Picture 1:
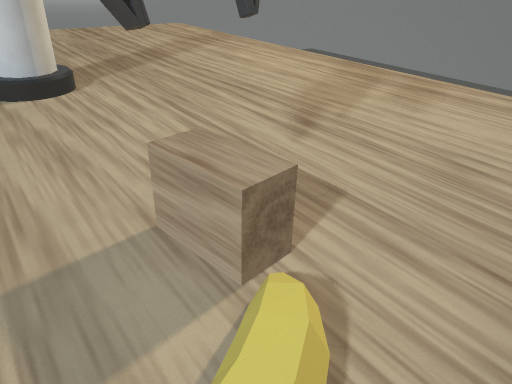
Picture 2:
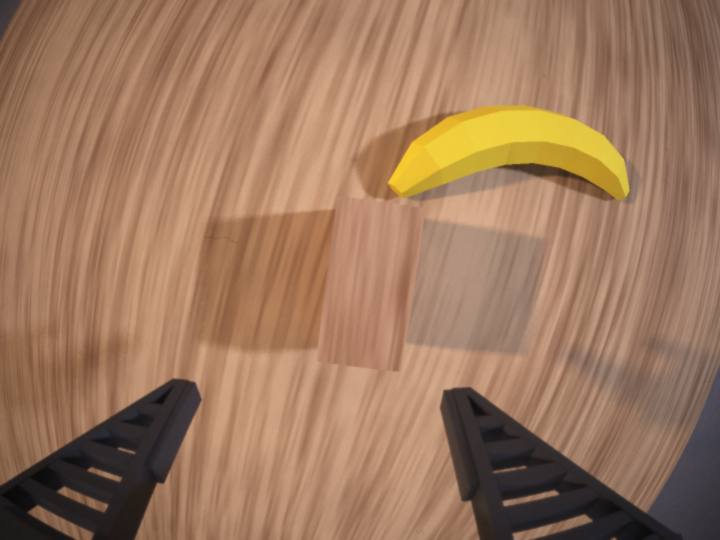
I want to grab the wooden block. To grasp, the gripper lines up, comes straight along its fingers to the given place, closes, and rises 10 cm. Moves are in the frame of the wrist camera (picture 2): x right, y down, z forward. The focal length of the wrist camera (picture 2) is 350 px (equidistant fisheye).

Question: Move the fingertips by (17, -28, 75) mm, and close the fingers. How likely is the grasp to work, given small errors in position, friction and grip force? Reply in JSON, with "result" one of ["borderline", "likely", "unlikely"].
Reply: {"result": "likely"}

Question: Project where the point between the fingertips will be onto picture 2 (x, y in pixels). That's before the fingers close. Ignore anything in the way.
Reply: (374, 276)

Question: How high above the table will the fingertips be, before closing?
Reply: 21 mm
